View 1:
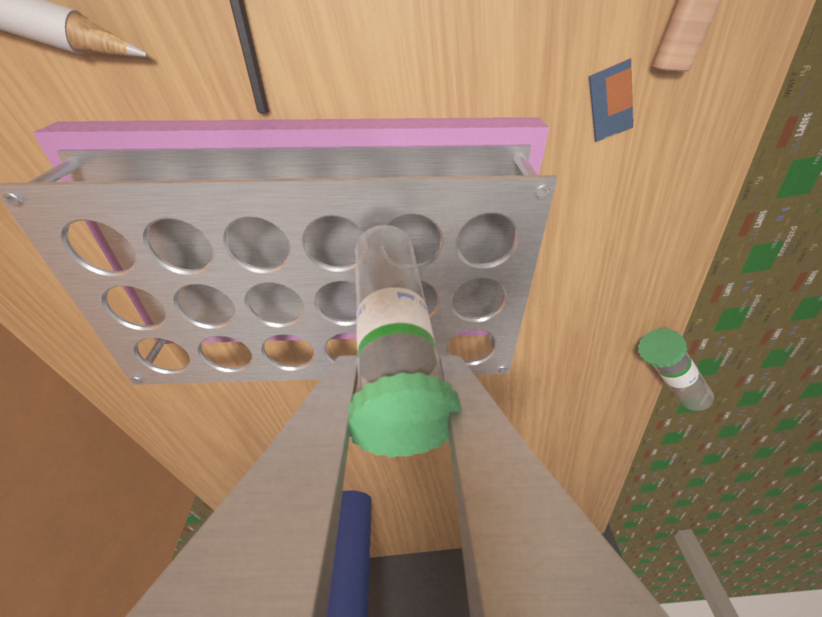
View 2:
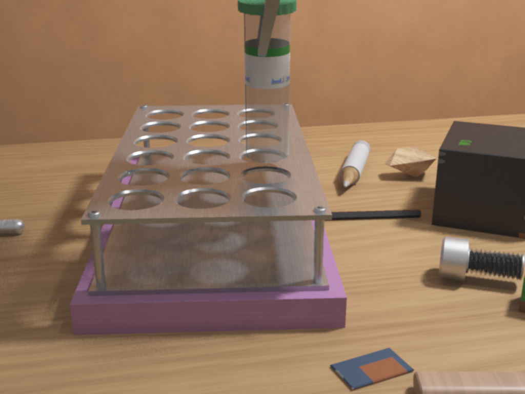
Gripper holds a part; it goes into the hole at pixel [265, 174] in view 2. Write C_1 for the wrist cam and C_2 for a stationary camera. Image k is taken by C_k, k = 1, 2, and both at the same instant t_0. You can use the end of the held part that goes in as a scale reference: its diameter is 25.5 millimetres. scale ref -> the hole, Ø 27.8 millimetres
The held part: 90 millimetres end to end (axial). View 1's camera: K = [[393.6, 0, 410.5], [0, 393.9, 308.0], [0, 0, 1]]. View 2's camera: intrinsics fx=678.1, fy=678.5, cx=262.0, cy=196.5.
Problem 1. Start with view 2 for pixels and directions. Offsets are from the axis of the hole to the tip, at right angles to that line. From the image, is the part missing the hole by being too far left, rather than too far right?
No
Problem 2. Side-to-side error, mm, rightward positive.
1.0 mm
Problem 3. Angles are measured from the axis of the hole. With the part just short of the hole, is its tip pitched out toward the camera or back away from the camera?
Back away from the camera
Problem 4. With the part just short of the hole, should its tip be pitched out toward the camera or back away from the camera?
Out toward the camera
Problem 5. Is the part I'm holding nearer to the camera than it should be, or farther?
It's farther than it should be.
